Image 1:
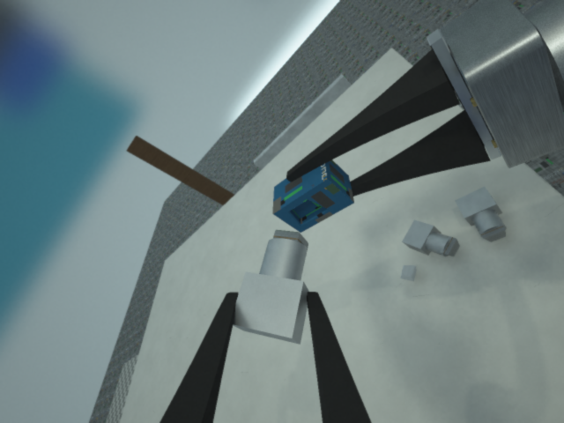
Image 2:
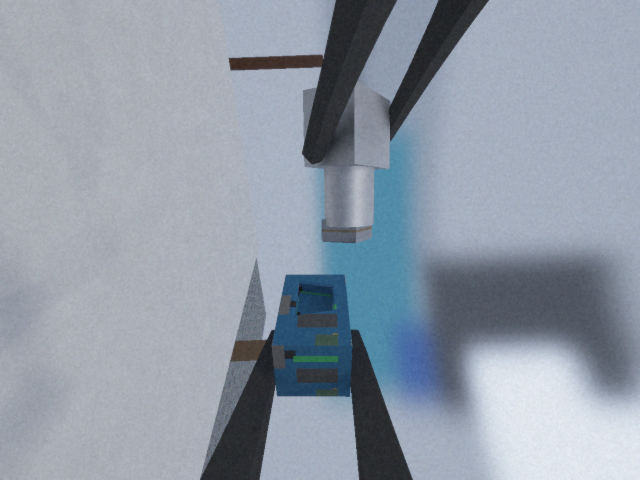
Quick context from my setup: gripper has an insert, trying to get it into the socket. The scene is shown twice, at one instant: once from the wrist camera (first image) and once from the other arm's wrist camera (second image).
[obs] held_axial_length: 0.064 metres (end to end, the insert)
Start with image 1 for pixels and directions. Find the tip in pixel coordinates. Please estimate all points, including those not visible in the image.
(289, 235)
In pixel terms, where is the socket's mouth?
(306, 212)
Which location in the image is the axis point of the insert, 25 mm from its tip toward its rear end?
(281, 270)
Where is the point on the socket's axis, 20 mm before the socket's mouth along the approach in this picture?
(307, 232)
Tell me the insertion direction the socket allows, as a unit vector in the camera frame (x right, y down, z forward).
[0.02, -0.74, 0.67]
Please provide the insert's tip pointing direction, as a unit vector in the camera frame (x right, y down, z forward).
[0.23, -0.85, 0.47]
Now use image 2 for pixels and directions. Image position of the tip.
(349, 239)
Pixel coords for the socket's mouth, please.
(314, 296)
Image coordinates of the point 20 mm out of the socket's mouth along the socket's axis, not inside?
(313, 263)
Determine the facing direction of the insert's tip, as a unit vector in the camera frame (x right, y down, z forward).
[0.01, 0.99, 0.15]
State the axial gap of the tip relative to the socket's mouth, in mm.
31.8 mm
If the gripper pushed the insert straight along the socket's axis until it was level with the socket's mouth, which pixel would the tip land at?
(347, 294)
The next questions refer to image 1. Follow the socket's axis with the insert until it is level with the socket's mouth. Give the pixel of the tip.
(289, 202)
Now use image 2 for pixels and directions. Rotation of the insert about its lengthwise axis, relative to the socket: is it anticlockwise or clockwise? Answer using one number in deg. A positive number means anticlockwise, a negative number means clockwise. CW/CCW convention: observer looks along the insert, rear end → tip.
-31.9
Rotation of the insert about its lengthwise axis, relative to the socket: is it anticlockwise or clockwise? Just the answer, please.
clockwise
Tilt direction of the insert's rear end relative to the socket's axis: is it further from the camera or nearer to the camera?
further
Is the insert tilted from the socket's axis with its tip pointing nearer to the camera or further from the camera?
nearer
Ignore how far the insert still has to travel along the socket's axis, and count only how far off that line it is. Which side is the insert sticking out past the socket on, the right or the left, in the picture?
right
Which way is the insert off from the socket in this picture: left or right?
right
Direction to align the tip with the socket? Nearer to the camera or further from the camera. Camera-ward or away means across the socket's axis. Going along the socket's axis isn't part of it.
nearer
